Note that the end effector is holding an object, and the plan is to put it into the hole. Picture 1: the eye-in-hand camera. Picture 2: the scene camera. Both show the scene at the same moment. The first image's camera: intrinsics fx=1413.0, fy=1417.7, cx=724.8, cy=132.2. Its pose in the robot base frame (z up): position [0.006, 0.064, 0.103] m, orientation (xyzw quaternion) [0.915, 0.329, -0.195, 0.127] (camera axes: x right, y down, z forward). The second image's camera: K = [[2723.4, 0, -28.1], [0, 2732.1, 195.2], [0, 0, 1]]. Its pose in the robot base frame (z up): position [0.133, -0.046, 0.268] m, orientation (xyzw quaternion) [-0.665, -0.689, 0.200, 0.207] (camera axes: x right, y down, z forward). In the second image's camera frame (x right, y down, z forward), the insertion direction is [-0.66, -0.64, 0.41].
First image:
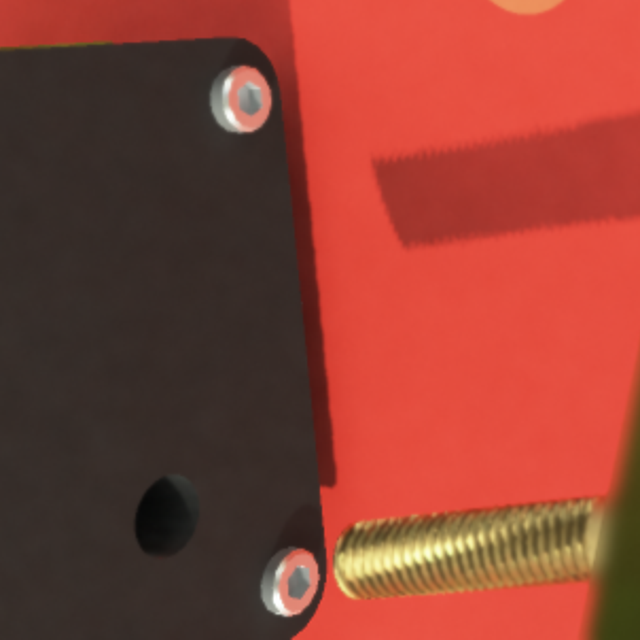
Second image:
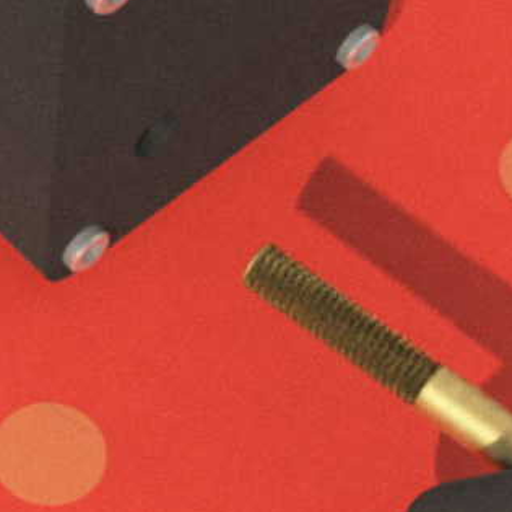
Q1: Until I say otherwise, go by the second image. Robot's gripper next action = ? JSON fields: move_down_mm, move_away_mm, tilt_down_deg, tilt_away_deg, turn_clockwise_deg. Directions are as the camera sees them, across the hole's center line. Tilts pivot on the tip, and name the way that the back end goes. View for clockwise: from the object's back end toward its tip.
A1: {"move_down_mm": -2.7, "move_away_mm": -0.2, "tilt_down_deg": 7, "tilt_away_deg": -7, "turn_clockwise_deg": 0}
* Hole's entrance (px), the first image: [167, 516]
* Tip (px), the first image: [357, 560]
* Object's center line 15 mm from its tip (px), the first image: [518, 545]
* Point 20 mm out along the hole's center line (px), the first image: [357, 540]
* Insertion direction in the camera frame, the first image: [-0.89, 0.03, 0.45]
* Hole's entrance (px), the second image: [155, 135]
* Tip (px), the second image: [256, 262]
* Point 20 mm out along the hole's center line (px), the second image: [283, 253]
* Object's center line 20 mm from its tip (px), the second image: [408, 372]
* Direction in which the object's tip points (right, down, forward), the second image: [-0.77, -0.56, 0.30]
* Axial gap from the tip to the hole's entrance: 18 mm
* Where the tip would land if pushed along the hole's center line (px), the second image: [139, 154]
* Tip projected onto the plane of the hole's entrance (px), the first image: [184, 537]
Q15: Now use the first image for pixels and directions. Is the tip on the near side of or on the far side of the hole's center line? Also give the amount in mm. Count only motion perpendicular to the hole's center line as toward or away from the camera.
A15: 2 mm to the far side
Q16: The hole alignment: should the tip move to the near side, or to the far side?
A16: Near side
